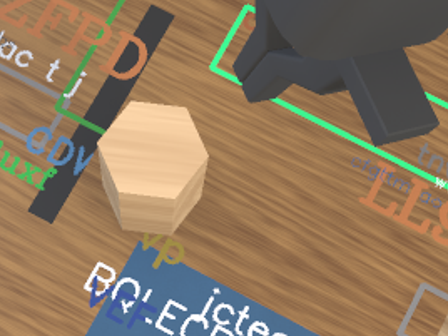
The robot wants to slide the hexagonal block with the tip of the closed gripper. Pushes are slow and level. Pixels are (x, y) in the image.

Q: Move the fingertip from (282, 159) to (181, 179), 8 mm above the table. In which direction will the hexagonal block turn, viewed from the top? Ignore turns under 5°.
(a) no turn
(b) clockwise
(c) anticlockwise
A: a
